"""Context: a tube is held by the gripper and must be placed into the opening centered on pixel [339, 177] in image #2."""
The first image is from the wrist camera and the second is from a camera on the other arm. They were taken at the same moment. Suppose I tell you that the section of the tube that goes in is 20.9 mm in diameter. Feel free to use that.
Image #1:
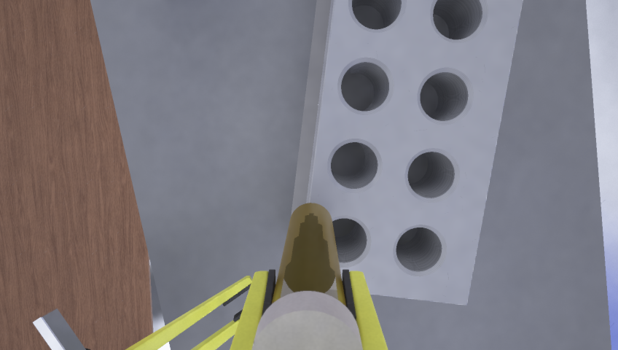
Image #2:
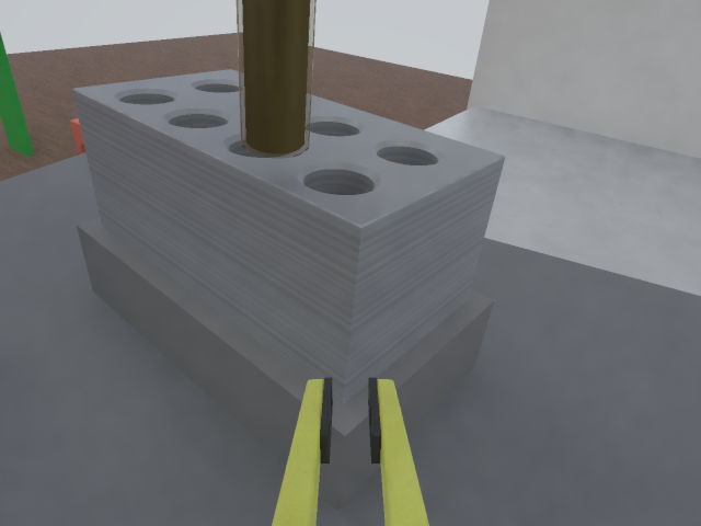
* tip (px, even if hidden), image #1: [311, 223]
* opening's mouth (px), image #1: [344, 241]
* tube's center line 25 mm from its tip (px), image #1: [310, 239]
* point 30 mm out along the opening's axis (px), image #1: [350, 261]
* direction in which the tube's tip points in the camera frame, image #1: [0.01, -0.16, 0.99]
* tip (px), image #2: [275, 146]
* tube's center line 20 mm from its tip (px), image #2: [275, 79]
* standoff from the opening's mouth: 12 mm
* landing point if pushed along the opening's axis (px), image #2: [275, 181]
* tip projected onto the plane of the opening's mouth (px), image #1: [310, 217]
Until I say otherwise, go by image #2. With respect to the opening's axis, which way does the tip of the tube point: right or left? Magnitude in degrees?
1 degree left
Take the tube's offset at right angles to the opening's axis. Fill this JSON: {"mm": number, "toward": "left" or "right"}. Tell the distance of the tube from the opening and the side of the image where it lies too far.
{"mm": 21, "toward": "left"}
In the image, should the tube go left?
No
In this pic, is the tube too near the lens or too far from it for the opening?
Too near
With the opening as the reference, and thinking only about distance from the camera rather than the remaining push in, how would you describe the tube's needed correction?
Further from the camera
